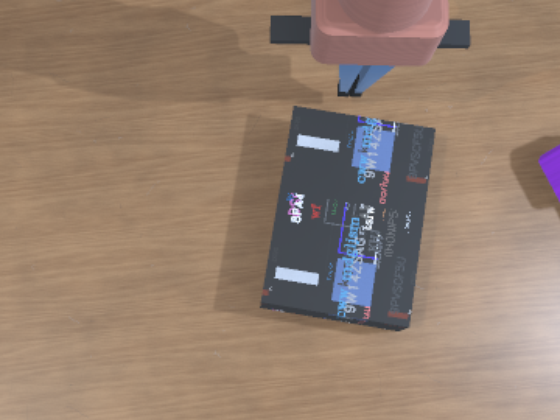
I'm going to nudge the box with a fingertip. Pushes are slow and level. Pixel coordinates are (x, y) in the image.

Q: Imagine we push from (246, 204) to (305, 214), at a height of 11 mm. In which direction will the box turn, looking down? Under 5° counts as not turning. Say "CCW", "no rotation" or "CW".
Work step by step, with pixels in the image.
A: In the image, it goes mostly right.
The center of mass is at (346, 219).
The push's line passes through the center of mass.
Pushing right, through the center of mass, slides it with almost no turn.
Answer: no rotation
